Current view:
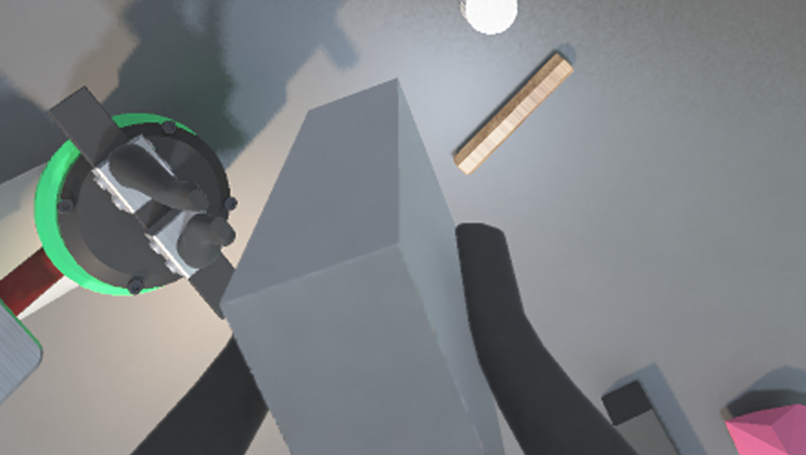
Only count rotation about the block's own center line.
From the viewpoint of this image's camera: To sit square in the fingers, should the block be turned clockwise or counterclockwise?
clockwise
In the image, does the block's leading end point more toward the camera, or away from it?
away
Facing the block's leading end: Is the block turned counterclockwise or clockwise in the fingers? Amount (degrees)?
21° clockwise
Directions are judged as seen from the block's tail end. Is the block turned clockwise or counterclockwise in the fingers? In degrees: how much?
21° counterclockwise
